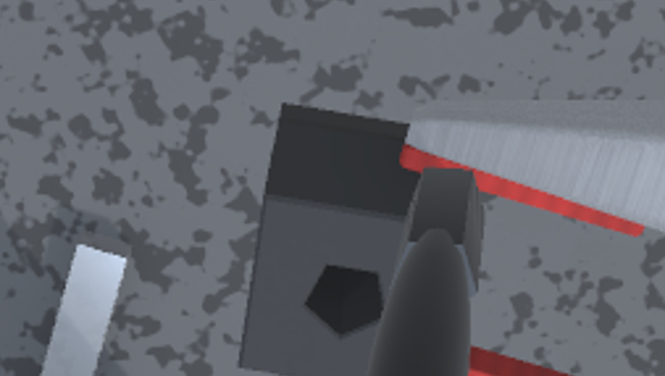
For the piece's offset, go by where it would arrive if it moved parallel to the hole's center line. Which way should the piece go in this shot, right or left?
It should go left.
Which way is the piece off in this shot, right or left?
It's off to the right.
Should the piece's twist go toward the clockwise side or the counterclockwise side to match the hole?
clockwise
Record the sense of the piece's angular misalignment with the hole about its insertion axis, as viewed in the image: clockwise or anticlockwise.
anticlockwise
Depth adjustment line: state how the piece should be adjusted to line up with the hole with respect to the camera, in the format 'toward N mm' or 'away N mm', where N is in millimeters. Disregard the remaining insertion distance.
away 11 mm
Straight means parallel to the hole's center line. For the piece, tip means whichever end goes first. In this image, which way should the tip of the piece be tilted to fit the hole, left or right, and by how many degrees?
Left, 4 degrees
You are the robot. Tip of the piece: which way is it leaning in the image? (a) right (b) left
a
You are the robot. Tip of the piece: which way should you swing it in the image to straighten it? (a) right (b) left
b
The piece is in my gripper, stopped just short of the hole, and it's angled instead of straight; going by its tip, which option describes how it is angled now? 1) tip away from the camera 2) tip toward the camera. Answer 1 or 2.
1
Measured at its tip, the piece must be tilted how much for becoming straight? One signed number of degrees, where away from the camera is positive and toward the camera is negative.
-6°
